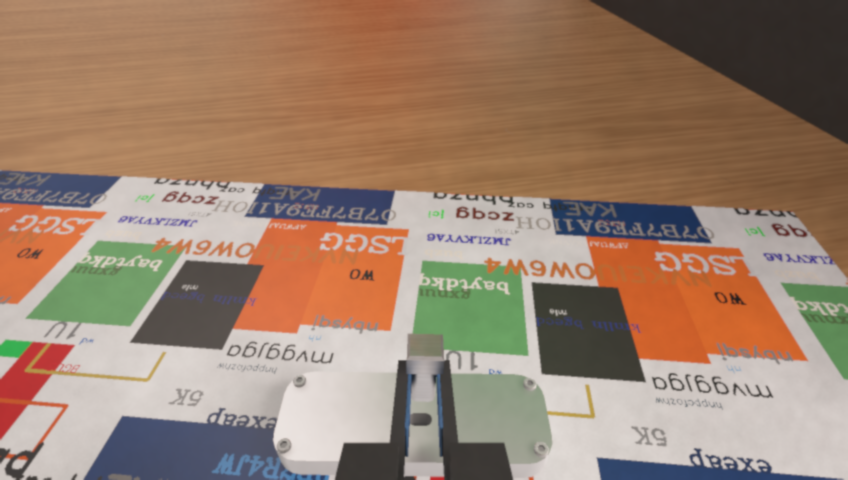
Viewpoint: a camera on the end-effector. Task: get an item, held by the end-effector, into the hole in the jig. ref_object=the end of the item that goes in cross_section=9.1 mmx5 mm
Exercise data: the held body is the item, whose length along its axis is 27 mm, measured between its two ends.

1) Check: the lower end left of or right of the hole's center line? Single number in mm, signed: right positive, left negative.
+1.1
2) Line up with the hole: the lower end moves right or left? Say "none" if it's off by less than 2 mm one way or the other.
none
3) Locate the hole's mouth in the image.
(420, 419)
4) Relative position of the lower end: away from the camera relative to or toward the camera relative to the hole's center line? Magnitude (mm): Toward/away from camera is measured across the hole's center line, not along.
Toward, 3.5 mm
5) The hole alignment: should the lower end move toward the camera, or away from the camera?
Away
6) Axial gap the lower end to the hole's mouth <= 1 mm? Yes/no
No
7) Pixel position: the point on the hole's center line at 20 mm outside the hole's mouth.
(419, 392)
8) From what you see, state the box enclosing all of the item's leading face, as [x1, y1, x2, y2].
[410, 390, 434, 401]
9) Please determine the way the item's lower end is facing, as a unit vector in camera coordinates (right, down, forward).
[-0.04, 0.84, 0.53]
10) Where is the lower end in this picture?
(422, 396)
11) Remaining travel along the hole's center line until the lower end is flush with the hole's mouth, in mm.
23.0 mm
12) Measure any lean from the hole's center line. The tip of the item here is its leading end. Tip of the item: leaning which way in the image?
Left
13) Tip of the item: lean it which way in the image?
Right
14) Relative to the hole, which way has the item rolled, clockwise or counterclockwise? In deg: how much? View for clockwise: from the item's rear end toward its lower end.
Counterclockwise, 0.9 deg
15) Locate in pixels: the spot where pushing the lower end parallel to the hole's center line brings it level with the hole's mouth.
(422, 427)
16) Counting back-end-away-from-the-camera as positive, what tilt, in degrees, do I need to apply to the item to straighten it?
-8.0 degrees
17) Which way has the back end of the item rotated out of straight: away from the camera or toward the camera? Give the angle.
Away from the camera, 8.0°
